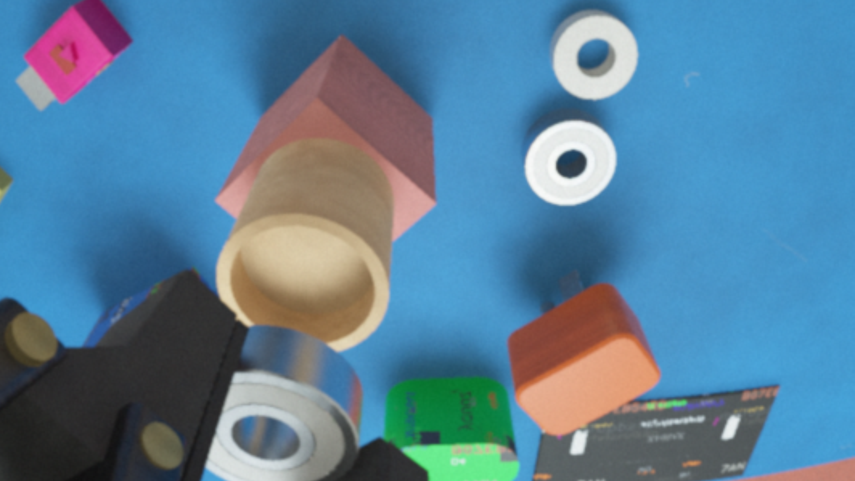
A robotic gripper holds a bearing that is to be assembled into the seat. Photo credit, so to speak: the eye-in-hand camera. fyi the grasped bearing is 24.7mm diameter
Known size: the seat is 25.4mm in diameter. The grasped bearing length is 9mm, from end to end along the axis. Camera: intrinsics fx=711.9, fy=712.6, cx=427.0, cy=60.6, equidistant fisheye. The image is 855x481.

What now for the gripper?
It's lined up and straight, so guide it straight in.
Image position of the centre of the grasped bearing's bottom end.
(276, 391)
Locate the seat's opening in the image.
(301, 289)
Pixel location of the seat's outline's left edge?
(230, 269)
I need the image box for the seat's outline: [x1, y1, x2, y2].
[229, 226, 374, 344]
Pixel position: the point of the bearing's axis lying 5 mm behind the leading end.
(270, 415)
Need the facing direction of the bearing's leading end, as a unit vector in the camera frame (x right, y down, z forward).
[-0.01, -0.30, 0.95]
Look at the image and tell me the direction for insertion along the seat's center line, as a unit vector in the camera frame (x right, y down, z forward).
[-0.01, -0.30, 0.95]
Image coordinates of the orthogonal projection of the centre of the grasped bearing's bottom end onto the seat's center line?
(276, 391)
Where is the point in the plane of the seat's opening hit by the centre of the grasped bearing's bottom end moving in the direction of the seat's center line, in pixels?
(301, 289)
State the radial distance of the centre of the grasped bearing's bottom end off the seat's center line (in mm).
0.0 mm
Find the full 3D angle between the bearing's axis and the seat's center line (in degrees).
0 degrees
